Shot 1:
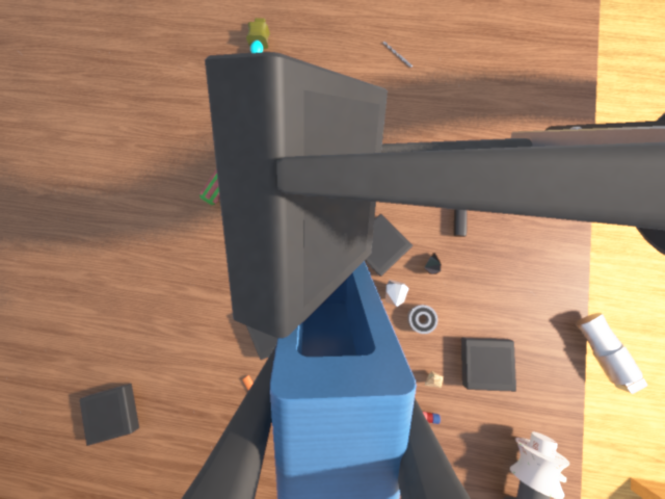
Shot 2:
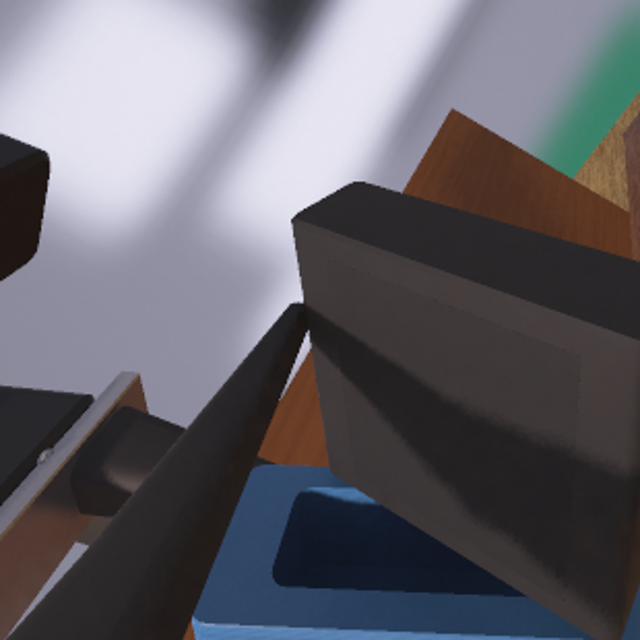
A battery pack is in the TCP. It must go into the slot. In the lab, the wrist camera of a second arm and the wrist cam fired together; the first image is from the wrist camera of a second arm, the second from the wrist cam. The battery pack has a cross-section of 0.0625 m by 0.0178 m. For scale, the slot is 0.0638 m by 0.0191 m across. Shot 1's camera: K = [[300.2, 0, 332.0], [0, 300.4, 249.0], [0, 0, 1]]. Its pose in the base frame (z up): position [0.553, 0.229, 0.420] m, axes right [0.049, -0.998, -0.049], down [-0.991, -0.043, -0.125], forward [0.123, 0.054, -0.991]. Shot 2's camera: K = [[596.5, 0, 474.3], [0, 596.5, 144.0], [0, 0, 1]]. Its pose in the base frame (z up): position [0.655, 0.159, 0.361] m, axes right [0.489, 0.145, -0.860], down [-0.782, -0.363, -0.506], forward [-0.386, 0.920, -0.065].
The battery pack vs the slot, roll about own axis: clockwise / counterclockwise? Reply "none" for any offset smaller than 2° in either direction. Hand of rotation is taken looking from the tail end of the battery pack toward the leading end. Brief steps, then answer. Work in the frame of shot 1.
Across its leading end, its midline runs from (296, 273) to (337, 286)
Matched to the slot, that would run from (292, 279) to (340, 279)
So it's rolled about 31° clockwise
Final answer: Clockwise

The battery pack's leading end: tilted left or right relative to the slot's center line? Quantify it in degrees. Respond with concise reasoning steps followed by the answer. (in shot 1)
Leading end at (316, 279)
50 mm back along its center line: (319, 119)
If it were straight, that would be at (316, 120)
The difference has a component of 3.3 px right
At about 3.6 px/mm, that's 3.3 / 3.6 = 0.9 mm
Its tail end leans asin(0.9 / 50) = 1° that way, so its leading end points left
Final answer: 1° left

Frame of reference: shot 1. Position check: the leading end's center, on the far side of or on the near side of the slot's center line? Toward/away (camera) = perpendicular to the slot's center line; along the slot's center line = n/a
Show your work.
Shot 1: leading end at (316, 279), slot at (329, 290)
Shot 2: leading end at (475, 510), slot at (453, 539)
Let g be the gap along the axis, d the offset away from shot 1's camera, and s the offset to the right in shot 1
s ≈ -4.5 mm
In shot 1 it looks 3.7 mm out along the axis: 0.88 g + 0.47 d + 0.01 s = 3.7
In shot 2 it looks 4.1 mm across the axis (right is positive): 1.0 d - 0.05 s = 4.1
Solving: g = 2.2 mm, d = 3.9 mm
Final answer: Far side

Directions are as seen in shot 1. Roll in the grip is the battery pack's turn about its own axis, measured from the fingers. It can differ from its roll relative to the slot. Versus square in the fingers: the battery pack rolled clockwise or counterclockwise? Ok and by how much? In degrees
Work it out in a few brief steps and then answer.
Across its leading end, its midline runs from (296, 273) to (337, 286)
Square in the fingers, that would run from (292, 279) to (340, 279)
So it's rolled about 31° clockwise
Final answer: 31° clockwise

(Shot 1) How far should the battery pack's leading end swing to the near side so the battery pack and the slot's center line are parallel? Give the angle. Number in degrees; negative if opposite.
3

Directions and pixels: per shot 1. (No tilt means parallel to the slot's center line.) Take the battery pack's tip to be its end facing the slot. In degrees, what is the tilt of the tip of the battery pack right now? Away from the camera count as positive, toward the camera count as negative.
+3°
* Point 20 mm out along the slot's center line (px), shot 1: (330, 233)
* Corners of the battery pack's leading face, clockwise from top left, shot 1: (232, 319), (335, 245), (370, 253), (282, 340)
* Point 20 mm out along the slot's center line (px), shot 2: (456, 461)
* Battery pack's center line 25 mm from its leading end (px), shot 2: (473, 413)
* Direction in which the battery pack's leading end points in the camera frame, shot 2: [0.02, 0.92, 0.39]
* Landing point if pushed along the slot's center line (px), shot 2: (475, 518)
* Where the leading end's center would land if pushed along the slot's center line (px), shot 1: (316, 285)
